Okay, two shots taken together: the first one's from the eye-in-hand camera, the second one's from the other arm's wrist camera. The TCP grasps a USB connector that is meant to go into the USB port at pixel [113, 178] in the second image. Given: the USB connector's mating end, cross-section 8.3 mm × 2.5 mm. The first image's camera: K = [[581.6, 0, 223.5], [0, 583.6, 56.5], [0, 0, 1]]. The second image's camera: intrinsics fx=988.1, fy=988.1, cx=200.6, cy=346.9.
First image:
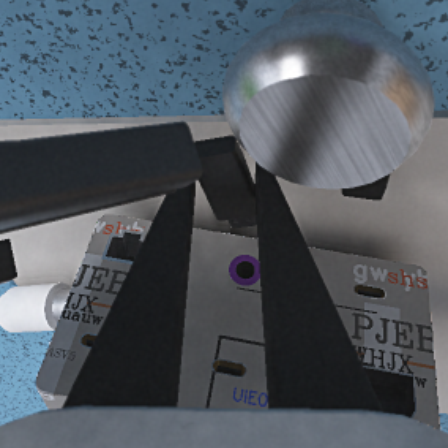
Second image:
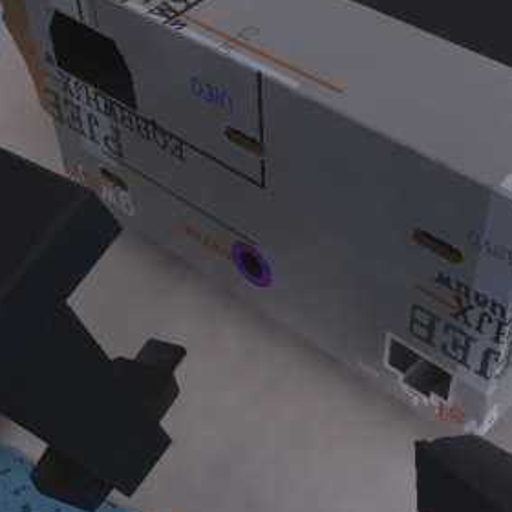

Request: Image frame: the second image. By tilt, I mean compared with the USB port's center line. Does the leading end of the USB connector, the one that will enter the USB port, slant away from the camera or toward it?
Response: away
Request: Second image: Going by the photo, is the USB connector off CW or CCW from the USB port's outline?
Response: It's off 10° CCW.
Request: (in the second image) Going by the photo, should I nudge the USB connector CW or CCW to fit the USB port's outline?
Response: Nudge it 10° CW.
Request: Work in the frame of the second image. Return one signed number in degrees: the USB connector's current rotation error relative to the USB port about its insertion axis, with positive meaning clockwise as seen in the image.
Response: -10
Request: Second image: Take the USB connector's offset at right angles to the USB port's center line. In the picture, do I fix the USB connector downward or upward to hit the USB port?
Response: Fix it upward in the picture.
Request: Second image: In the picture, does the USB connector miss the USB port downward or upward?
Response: It misses downward in the picture.
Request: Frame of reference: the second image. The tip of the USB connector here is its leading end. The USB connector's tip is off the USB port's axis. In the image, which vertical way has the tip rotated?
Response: Up
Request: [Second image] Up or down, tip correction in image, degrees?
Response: Down 11°
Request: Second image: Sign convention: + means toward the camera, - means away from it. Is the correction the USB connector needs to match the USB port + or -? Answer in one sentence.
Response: The correction is -.
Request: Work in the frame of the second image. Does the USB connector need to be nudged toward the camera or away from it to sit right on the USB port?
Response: Away from it
